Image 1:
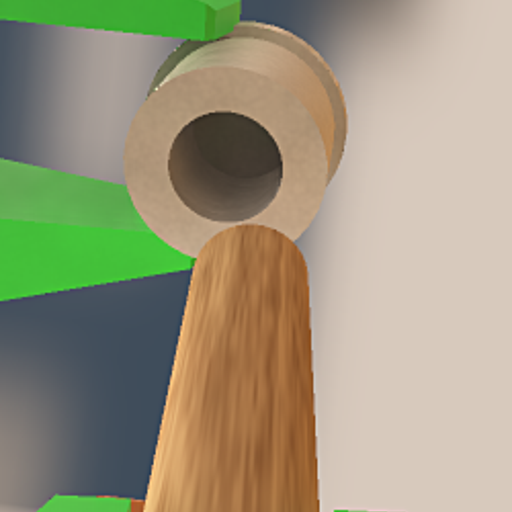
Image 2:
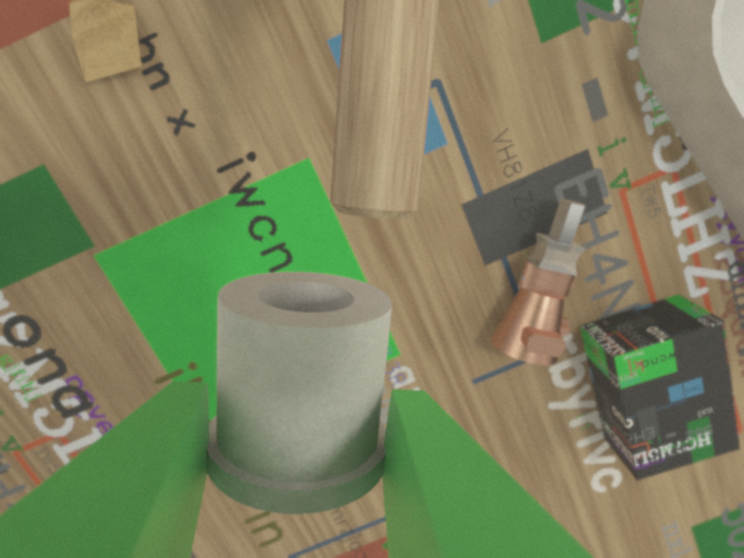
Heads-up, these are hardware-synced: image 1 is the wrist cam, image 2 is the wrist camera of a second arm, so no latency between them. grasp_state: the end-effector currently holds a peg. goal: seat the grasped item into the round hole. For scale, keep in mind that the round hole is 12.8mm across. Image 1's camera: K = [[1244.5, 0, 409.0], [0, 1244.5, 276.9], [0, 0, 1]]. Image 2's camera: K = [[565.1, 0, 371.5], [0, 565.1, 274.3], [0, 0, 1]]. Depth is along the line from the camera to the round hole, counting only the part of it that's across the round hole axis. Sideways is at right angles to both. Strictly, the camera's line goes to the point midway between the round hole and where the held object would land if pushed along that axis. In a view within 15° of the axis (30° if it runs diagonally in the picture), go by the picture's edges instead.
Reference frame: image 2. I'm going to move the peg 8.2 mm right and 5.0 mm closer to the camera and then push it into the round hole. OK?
Not yet. That move goes the wrong way. Tilt the peg's back end 4 deg closer to the camera, pivoting on its tip. Shift the peg 8.2 mm left and 5.0 mm closer to the camera. Then guide it straight in.
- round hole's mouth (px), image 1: (225, 167)
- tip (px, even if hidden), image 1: (251, 274)
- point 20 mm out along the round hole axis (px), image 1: (200, 219)
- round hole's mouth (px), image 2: (306, 295)
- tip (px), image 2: (373, 214)
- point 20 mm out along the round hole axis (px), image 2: (315, 142)
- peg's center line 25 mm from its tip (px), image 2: (389, 20)
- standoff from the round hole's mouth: 10.7 mm
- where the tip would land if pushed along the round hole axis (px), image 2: (366, 289)
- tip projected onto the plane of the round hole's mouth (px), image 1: (260, 243)
